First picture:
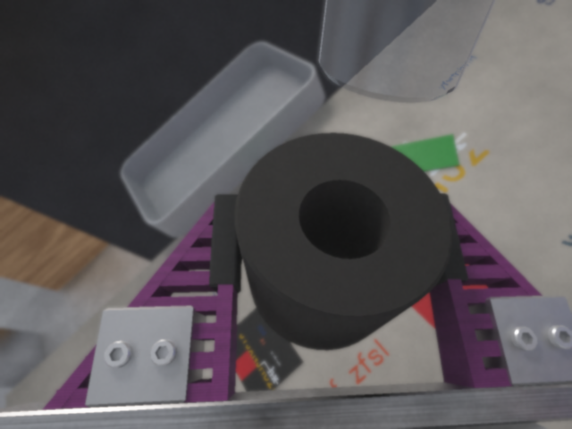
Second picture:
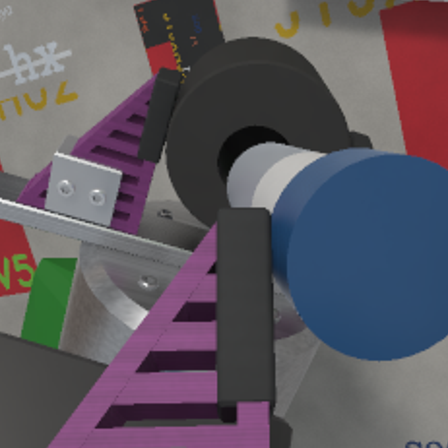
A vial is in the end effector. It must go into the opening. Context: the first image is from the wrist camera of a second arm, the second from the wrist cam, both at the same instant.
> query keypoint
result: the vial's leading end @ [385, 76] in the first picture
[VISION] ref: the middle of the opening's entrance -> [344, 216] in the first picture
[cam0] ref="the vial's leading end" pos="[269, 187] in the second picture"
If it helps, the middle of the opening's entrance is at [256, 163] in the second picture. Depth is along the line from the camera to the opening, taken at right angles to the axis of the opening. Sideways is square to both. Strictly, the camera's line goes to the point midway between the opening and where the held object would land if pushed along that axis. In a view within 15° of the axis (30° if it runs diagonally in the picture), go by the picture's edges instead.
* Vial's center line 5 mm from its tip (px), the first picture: [397, 31]
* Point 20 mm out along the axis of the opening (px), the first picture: [370, 145]
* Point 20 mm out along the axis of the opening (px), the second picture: [259, 192]
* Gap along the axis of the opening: 28.1 mm
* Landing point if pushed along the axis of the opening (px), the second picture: [263, 147]
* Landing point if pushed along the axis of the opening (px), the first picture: [344, 198]
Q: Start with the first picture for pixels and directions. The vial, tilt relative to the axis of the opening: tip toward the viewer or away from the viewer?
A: Toward
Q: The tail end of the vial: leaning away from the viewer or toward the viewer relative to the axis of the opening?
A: Away
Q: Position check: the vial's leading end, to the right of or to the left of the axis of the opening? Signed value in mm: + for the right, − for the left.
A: -1.3
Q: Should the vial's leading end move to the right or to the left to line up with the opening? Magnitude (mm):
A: 1.3 mm right
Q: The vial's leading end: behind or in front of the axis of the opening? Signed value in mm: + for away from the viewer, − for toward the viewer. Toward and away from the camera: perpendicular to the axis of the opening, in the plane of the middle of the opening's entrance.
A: 4.2
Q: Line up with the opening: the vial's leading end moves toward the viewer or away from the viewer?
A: Toward
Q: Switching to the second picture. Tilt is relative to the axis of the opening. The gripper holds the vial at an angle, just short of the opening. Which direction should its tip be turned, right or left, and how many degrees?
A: Right, 8 degrees
